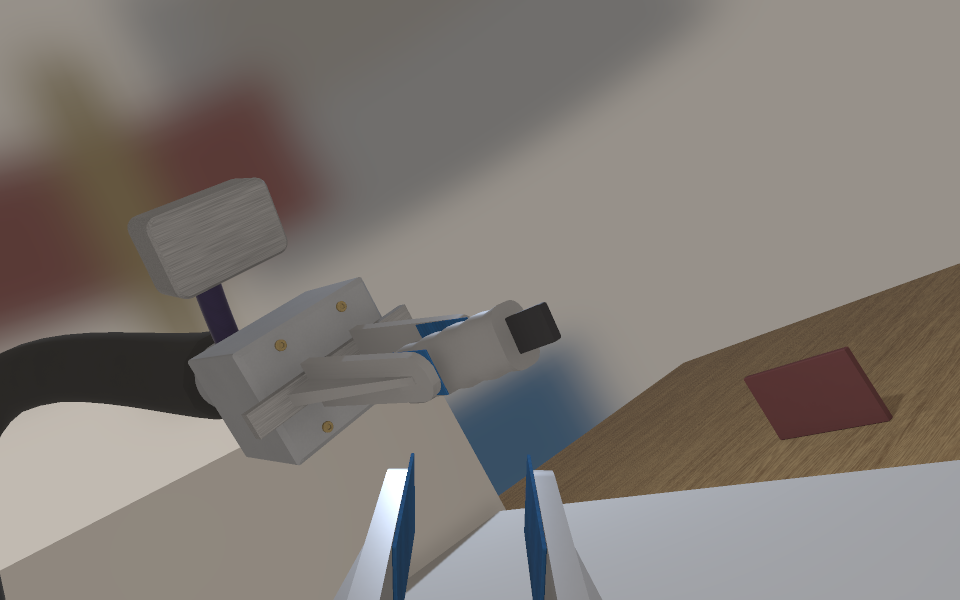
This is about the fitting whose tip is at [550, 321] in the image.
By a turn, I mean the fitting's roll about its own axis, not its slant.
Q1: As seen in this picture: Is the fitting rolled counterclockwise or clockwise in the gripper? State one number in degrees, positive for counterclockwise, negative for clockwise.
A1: -12
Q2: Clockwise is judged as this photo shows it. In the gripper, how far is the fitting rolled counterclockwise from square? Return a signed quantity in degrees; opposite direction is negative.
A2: -12
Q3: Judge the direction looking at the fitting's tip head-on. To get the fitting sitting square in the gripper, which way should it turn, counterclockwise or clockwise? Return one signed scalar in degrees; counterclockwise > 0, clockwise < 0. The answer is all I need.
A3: 12
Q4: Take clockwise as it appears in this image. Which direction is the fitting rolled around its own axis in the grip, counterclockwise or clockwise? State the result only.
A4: clockwise
